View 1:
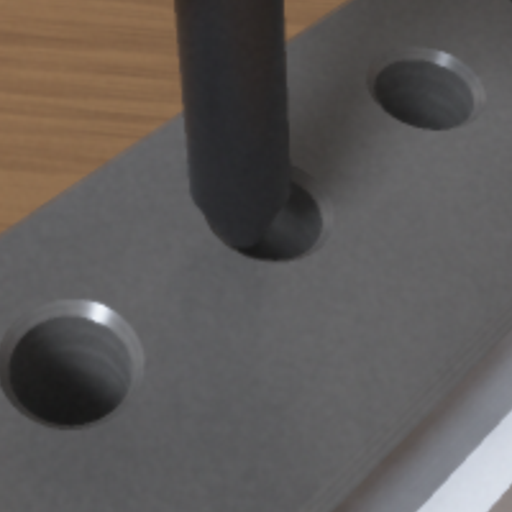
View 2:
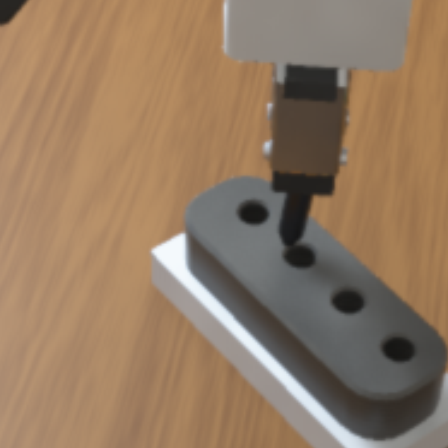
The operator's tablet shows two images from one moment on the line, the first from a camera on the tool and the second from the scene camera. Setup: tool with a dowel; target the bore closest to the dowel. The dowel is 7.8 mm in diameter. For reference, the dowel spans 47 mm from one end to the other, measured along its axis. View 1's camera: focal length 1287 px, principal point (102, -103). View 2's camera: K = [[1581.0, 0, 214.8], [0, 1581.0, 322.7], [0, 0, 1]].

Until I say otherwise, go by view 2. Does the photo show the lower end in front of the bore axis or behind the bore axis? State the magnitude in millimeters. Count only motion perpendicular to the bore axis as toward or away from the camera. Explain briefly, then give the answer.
View 2: lower end at (287, 243), bore at (300, 255)
View 1: lower end at (242, 232), bore at (268, 208)
Let g be the gap along the axis, d the offset away from view 2's camera, and s the offset to the right in view 2
s ≈ -3.8 mm
In view 2 it looks 3.0 mm out along the axis: 0.68 g + 0.73 d = 3.0
In view 1 it looks -1.7 mm across the axis (right is positive): -0.97 d - 0.24 s = -1.7
Solving: g = 1.5 mm, d = 2.7 mm
=> 2.7 mm behind
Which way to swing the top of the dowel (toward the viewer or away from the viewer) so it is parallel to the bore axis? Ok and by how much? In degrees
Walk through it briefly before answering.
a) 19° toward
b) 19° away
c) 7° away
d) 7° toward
Lower end at (287, 243)
10 mm back along its center line: (294, 217)
If it were straight, that would be at (289, 219)
The difference has a component of 3.2 px away from the viewer
At about 2.53 px/mm, that's 3.2 / 2.53 = 1.3 mm
Its top leans asin(1.3 / 10) = 7° that way, so its lower end points toward the viewer
=> d
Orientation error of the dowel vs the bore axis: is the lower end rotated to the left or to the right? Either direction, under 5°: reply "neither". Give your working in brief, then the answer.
Lower end at (287, 243)
10 mm back along its center line: (294, 217)
If it were straight, that would be at (289, 219)
The difference has a component of 4.8 px to the right
At about 3.52 px/mm, that's 4.8 / 3.52 = 1.4 mm
Its top leans asin(1.4 / 10) = 8° that way, so its lower end points to the left
=> Left
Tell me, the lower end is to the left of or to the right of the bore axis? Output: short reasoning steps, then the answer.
Lower end at (287, 243), bore at (300, 255)
Gap along the axis ≈ 1.6 mm
Pushed straight in, it lands at (287, 247)
Its miss has a component of 13.2 px to the left
Scale that way ≈ 3.46 px/mm
Offset = 13.2 / 3.46 = 3.8 mm
=> Left
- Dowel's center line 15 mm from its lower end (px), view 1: (233, 78)
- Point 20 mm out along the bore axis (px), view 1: (298, 26)
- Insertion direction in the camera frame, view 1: [-0.03, 0.81, 0.59]
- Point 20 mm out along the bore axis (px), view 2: (303, 206)
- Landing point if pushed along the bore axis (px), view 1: (240, 245)
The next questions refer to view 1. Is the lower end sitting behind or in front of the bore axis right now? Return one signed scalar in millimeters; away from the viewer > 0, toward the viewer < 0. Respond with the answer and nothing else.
-4.3
